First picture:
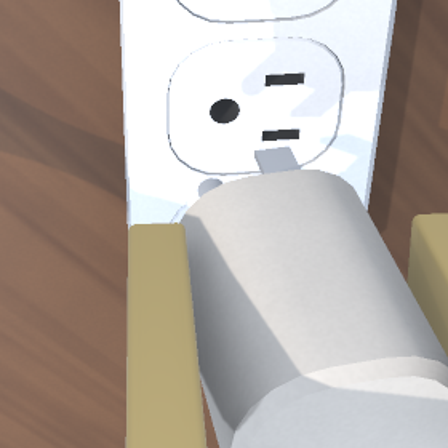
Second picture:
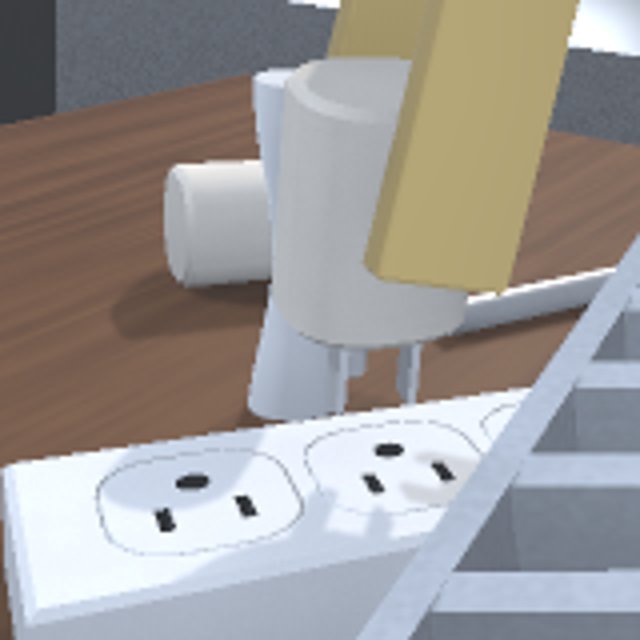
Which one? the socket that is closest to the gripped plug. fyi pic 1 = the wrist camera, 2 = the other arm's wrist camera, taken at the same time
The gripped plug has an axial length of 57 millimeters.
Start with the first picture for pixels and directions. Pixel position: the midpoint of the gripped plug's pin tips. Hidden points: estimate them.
[242, 182]
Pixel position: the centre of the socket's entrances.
[255, 109]
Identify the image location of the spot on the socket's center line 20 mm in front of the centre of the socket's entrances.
[275, 176]
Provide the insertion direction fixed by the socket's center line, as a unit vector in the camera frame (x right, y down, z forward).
[-0.11, -0.55, 0.83]
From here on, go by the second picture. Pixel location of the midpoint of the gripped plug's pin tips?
[361, 388]
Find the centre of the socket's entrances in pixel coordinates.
[399, 464]
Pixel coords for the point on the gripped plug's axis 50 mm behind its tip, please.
[384, 124]
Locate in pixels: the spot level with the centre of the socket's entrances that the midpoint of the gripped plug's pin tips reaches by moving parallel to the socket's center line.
[358, 458]
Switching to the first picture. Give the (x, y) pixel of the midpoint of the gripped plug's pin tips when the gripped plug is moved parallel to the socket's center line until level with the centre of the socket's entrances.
[230, 136]
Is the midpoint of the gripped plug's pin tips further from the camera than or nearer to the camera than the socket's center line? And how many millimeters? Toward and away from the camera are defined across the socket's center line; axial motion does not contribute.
Further, 5 mm
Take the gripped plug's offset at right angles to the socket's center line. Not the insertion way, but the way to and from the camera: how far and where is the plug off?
5 mm too far from the camera
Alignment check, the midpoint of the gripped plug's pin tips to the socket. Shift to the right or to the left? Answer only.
Right
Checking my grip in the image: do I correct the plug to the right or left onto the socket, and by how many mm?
Right, 6 mm
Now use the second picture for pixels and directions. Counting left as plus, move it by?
-7 mm
